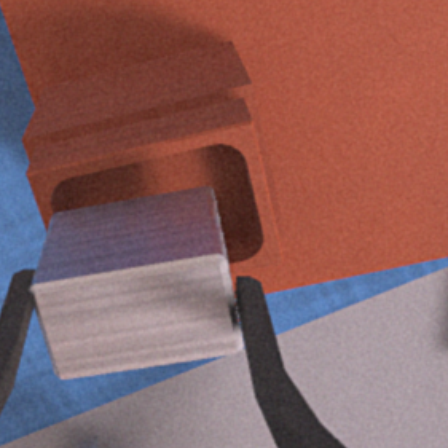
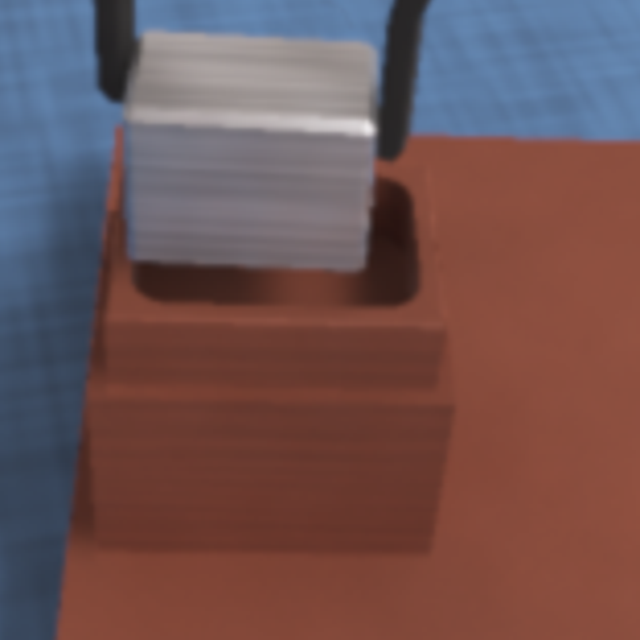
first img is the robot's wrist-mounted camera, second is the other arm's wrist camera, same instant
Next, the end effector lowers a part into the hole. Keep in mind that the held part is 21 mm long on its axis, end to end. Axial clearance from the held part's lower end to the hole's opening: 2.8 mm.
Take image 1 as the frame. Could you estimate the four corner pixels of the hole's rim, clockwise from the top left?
(43, 184), (241, 137), (268, 256), (81, 295)
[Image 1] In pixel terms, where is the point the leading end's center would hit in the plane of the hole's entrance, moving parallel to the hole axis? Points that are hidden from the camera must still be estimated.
(140, 229)
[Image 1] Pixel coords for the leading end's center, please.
(140, 239)
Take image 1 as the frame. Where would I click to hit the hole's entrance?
(157, 220)
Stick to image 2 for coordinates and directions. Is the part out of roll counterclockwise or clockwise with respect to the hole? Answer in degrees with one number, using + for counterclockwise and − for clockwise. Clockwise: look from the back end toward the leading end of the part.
-2
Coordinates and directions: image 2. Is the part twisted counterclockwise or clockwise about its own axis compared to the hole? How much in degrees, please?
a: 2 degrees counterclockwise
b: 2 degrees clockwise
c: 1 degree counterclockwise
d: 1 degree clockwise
b
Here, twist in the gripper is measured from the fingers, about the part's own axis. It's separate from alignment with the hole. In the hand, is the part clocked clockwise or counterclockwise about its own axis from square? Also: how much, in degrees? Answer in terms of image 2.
counterclockwise, 14 degrees
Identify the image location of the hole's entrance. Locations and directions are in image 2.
(276, 236)
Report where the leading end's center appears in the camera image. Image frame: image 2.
(249, 223)
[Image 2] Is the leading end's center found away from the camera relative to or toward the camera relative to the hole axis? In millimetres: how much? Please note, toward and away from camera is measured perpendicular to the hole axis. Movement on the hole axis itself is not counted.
toward, 1.1 mm
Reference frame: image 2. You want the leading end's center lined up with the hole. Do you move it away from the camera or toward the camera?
away
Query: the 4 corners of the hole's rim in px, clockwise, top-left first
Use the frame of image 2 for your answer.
(140, 168), (411, 176), (424, 309), (127, 302)
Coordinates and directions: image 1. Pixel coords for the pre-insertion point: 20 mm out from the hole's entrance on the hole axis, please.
(160, 298)
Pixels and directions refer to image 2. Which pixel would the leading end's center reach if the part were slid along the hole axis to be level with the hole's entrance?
(249, 241)
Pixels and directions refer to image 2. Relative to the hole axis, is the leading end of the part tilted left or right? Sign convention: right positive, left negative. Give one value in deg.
+1
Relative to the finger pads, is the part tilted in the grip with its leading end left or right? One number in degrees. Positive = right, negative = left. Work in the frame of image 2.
+1
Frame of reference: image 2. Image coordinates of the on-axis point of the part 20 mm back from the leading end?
(253, 79)
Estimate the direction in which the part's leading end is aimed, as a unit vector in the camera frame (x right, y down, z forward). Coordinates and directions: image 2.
[-0.06, 0.77, 0.64]
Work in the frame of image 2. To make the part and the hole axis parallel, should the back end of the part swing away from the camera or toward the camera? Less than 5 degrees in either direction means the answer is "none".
none
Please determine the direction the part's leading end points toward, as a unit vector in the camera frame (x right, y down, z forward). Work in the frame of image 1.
[0.05, -0.32, 0.95]
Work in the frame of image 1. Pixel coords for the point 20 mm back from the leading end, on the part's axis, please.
(137, 321)
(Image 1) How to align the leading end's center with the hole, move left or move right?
right
